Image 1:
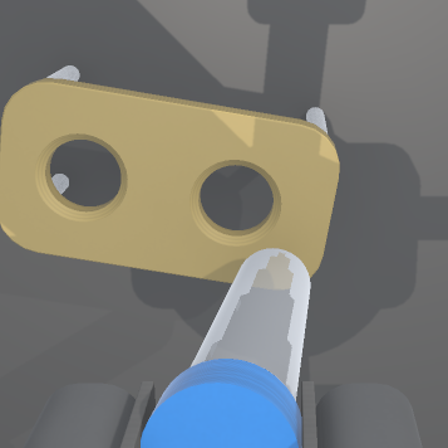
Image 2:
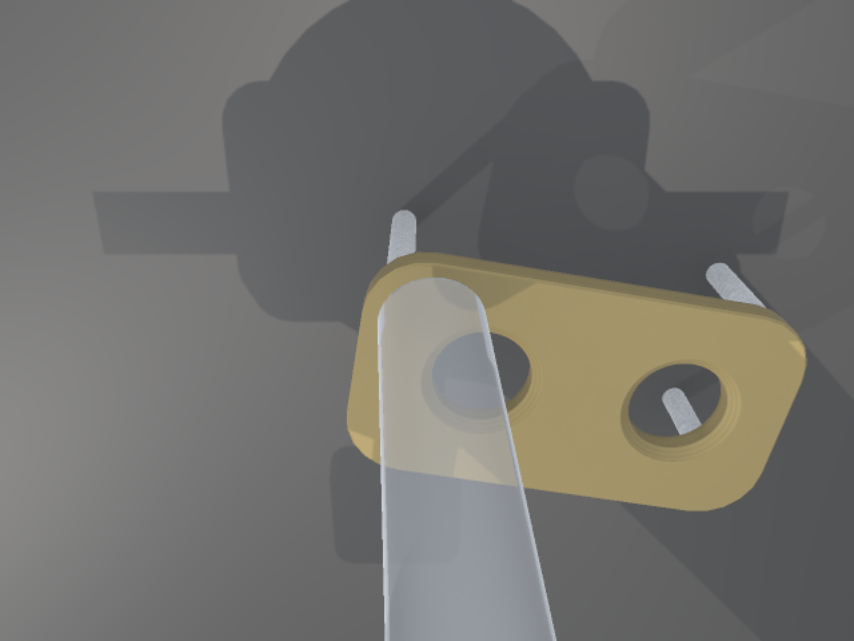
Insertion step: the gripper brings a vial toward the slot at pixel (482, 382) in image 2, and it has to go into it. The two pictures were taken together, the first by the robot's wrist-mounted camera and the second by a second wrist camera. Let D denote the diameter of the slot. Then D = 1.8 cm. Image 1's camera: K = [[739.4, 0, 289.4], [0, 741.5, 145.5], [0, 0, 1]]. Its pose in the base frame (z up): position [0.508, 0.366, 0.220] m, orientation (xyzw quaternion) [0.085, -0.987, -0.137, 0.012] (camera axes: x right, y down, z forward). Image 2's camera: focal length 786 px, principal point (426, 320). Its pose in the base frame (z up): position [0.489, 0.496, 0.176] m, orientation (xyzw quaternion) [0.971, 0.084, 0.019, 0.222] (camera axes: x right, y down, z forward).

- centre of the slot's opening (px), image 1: (235, 203)
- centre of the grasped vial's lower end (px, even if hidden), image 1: (273, 283)
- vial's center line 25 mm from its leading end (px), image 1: (262, 319)
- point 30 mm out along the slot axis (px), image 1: (224, 256)
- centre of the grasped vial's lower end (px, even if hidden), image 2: (431, 319)
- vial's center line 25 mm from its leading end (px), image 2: (444, 429)
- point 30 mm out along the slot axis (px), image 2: (495, 488)
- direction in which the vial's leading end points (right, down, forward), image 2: [-0.07, -0.59, 0.81]
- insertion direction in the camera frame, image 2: [0.00, -0.43, 0.90]
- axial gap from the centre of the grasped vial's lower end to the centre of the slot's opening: 8.5 mm
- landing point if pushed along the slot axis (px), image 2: (431, 297)
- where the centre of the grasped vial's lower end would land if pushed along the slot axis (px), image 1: (274, 267)
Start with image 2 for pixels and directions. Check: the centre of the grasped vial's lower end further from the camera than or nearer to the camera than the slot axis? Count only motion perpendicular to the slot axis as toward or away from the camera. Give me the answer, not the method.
nearer
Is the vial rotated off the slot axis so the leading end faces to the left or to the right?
left
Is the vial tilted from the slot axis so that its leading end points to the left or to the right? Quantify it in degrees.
3 deg left
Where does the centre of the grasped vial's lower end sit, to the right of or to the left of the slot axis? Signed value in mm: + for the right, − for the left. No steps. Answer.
-7.7
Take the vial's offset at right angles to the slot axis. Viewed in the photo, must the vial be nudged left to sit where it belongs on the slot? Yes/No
No
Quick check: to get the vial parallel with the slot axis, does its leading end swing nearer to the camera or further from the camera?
further
